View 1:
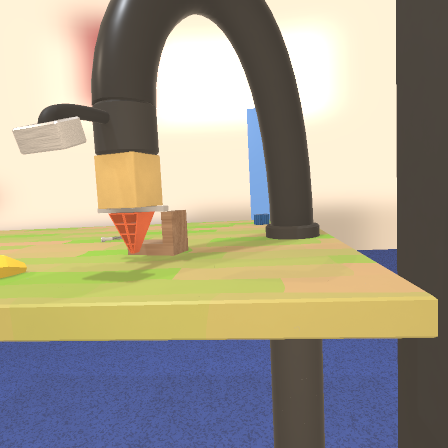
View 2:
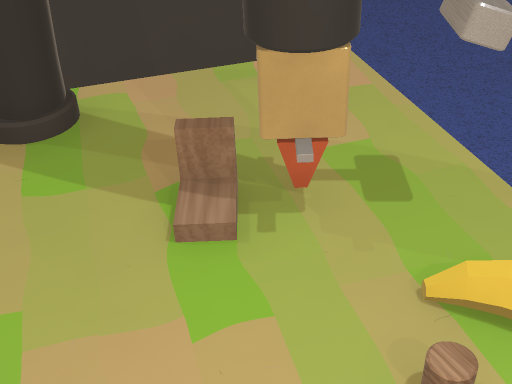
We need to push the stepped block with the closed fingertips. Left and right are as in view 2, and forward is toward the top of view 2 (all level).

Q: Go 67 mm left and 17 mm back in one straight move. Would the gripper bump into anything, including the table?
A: Yes.
